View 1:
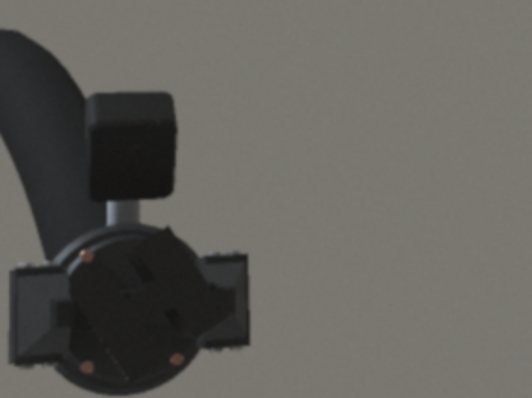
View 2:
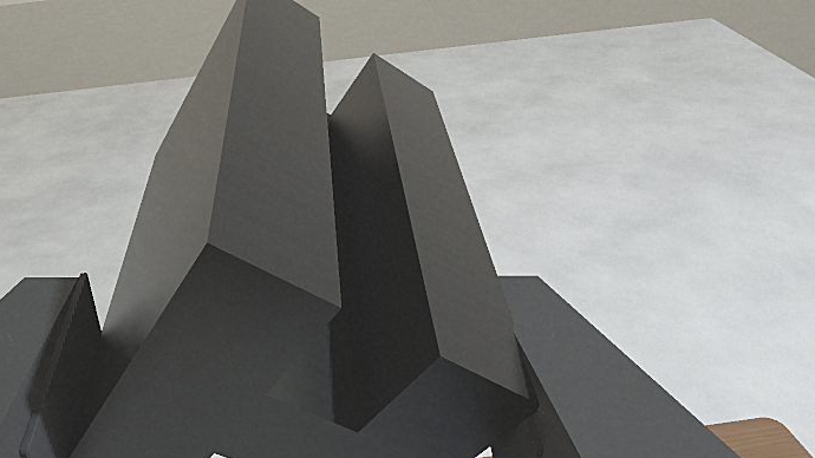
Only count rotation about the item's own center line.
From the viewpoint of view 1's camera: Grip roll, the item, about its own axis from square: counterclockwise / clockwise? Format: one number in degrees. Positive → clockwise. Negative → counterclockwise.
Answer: -31.2

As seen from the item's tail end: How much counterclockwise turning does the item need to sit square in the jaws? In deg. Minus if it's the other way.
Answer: 31.2

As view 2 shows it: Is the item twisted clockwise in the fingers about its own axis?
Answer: yes

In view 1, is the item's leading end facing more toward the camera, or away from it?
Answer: toward
